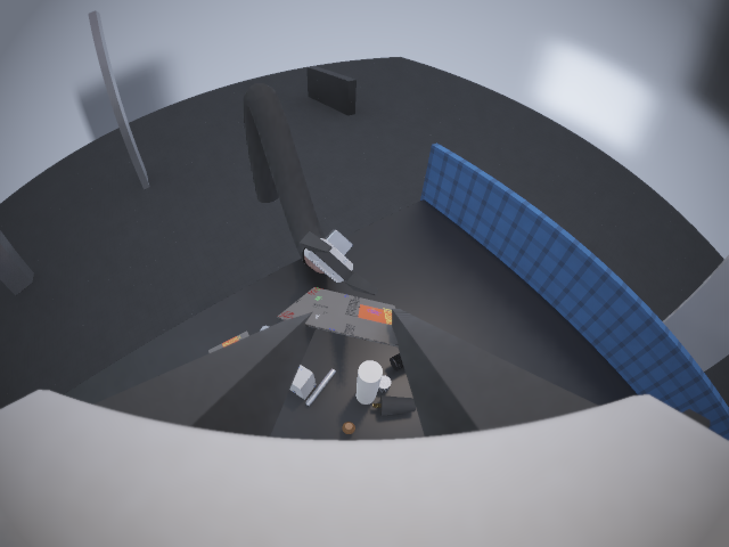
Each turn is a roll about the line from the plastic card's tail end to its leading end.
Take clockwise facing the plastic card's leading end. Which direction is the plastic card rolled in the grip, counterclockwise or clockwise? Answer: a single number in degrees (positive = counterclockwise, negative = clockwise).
13.9

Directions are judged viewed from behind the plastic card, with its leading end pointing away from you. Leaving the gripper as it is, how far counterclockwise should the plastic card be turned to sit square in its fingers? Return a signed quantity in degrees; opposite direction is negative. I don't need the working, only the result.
13.9
